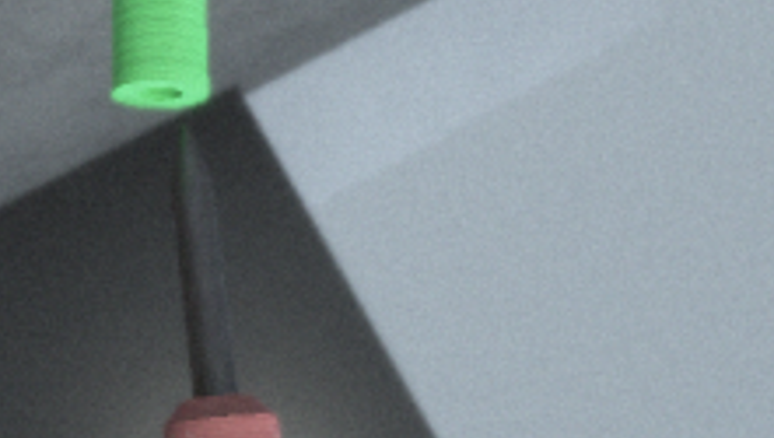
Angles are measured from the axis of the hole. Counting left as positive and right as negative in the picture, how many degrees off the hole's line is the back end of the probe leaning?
-5°

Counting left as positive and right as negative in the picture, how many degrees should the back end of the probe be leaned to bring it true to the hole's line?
5°

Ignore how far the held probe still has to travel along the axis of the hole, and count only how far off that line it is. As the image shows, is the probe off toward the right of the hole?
Yes

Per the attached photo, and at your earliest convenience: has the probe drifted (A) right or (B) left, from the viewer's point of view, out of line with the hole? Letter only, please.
A

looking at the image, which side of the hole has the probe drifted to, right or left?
right

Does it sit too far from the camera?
Yes.
